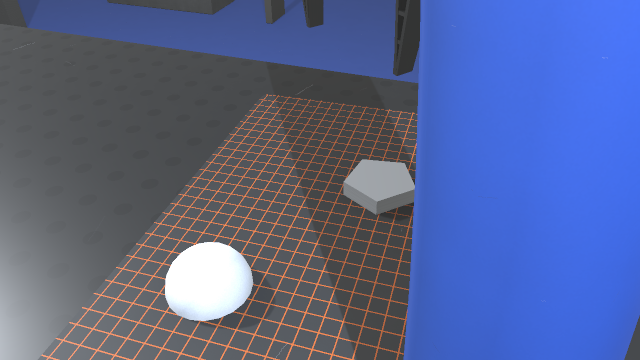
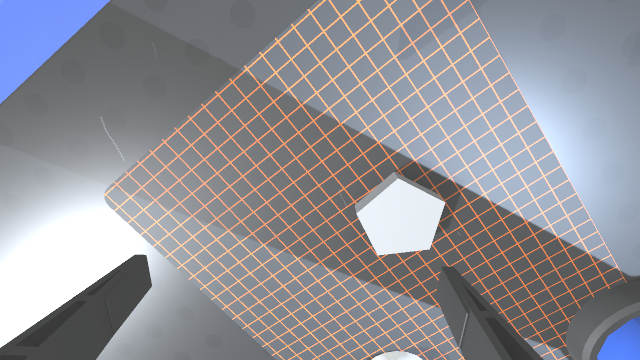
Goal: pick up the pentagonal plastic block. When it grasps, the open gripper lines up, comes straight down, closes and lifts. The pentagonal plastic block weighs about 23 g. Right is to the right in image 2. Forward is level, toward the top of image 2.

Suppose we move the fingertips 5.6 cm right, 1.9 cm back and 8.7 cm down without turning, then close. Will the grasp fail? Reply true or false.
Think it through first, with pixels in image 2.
Open fingertips: (310, 214) and (478, 220)
Their height above the table: 0.8 cm
Way in: clear.
The fingers overlap it by 0.5 cm from their tips.
Width at the pads: 5.2 cm
Once gripped, the pads press on it head-on.
Weight: about 23 g
Center of mass: (399, 216), 0.1 cm horizontally from the middle of where it's gripped
The pads can hold that.
Answer: false
